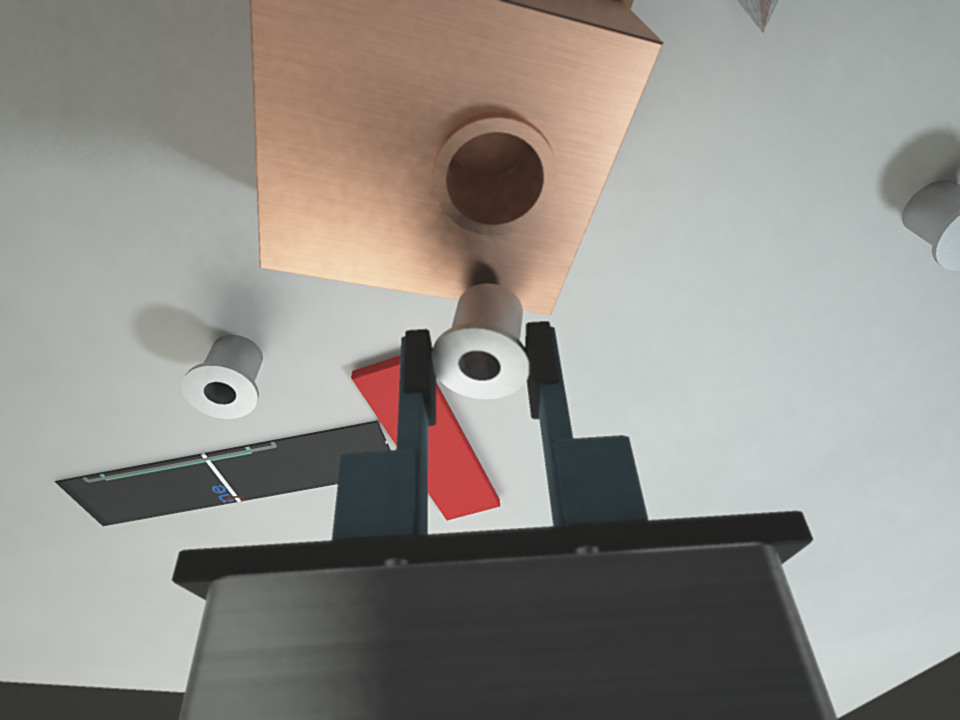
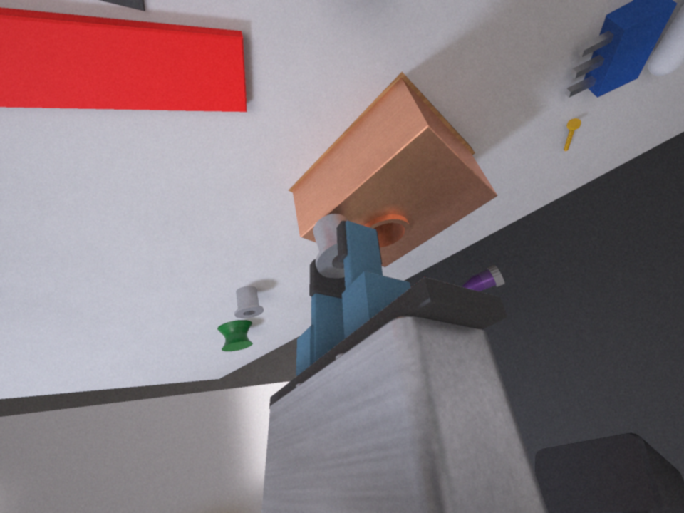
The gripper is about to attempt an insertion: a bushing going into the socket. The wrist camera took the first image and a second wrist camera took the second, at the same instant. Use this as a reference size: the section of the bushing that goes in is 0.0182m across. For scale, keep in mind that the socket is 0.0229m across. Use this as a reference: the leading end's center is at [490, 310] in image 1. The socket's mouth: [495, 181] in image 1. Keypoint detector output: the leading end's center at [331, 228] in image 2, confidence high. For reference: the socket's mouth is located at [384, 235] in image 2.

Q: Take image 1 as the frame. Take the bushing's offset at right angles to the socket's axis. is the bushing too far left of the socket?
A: yes

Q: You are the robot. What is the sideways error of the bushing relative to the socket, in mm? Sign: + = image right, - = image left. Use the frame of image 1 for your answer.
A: -4.7 mm

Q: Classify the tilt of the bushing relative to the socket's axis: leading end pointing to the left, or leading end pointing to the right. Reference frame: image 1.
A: right

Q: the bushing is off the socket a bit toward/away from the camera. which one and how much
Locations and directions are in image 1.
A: away, 35.7 mm

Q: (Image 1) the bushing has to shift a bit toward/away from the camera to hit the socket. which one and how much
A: toward, 35.7 mm
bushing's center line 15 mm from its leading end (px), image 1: [482, 347]
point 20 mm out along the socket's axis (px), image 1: [501, 225]
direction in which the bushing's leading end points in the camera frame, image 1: [0.13, -0.70, 0.71]
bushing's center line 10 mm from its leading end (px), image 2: [336, 242]
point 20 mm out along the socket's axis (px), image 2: [395, 266]
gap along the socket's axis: 3.1 mm
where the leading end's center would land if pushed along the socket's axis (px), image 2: [330, 223]
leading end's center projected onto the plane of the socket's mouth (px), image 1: [489, 303]
